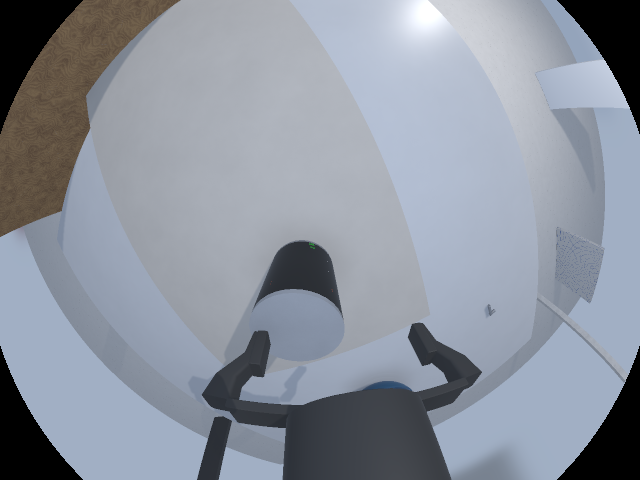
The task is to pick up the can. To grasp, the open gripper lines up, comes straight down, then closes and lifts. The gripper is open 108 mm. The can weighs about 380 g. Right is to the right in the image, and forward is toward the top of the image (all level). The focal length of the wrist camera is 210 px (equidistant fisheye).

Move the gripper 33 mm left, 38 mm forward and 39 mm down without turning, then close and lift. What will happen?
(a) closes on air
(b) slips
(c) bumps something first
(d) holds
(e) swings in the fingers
b
